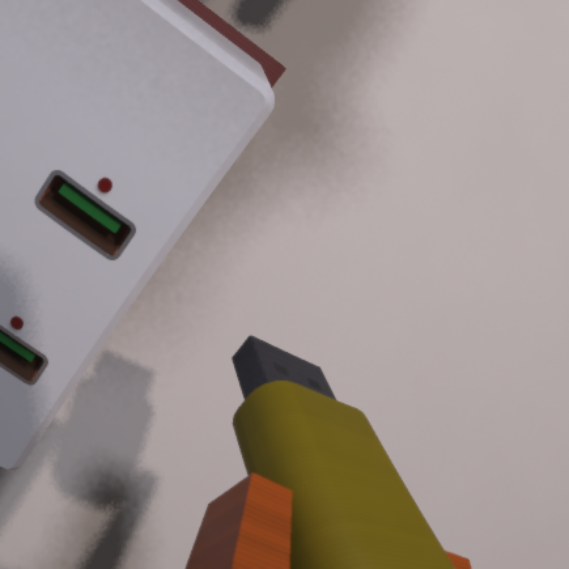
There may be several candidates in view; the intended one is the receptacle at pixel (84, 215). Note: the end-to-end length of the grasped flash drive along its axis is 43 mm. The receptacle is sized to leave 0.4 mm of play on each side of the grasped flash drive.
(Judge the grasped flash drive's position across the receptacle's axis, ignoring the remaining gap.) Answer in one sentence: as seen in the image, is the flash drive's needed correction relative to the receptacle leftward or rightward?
Its needed correction is leftward.
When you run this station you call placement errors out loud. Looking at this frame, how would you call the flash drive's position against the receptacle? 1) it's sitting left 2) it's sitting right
2
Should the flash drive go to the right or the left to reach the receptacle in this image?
The left
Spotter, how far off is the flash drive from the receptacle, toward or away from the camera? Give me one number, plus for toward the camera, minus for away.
-11.8 mm
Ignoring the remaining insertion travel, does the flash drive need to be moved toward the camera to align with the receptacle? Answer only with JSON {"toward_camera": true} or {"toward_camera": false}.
{"toward_camera": true}
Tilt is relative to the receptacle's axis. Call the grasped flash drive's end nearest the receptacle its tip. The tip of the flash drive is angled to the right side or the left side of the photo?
It is angled to the left side.
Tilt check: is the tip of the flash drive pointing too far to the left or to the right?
left
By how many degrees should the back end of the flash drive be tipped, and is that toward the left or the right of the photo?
11°, toward the left.
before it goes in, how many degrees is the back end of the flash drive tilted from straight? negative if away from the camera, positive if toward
-5°
